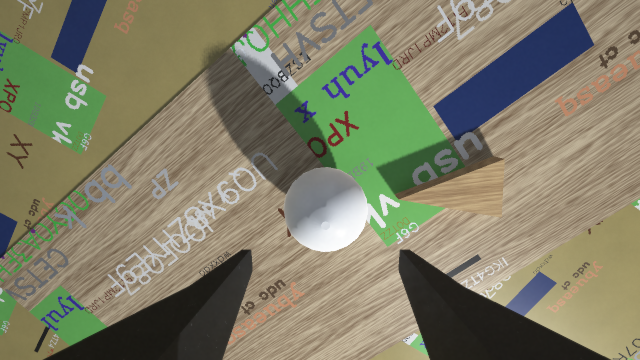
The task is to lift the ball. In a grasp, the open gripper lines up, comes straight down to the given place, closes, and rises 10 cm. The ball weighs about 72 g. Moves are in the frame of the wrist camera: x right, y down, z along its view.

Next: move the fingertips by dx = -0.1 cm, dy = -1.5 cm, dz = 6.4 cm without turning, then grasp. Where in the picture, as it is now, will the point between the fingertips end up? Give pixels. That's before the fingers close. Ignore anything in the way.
(322, 211)

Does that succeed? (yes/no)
yes

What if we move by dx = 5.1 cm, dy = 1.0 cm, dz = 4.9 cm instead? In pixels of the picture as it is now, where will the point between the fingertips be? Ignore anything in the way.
(401, 252)

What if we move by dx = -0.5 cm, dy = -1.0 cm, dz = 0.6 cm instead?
(314, 235)

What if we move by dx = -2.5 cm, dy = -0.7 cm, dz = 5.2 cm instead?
(285, 226)

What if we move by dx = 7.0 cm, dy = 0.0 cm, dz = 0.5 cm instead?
(467, 256)

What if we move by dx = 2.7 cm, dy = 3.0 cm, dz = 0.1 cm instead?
(381, 320)

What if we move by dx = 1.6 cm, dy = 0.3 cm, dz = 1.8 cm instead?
(353, 254)

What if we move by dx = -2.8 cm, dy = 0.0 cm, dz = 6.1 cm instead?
(284, 234)
